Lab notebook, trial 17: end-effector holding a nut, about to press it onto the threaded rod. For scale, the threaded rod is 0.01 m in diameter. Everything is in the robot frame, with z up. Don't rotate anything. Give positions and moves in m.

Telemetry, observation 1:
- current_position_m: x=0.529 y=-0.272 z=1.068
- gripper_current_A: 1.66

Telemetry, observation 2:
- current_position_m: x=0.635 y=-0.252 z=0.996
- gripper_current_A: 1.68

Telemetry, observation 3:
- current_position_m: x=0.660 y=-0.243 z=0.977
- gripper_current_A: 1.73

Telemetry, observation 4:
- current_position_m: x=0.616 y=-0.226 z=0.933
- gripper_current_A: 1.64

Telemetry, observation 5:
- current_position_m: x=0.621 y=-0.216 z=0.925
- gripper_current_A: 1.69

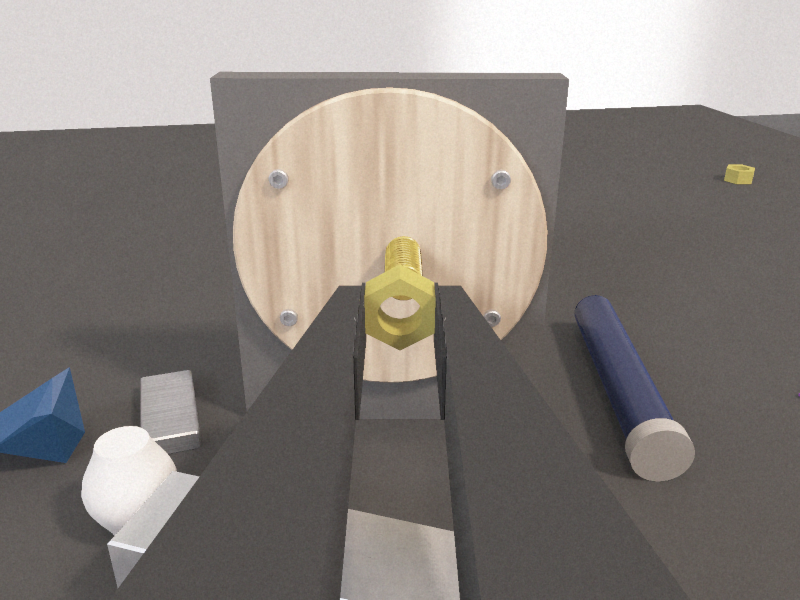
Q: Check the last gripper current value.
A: 1.69 A
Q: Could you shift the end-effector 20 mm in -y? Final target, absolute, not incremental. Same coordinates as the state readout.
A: x=0.621 y=-0.236 z=0.925
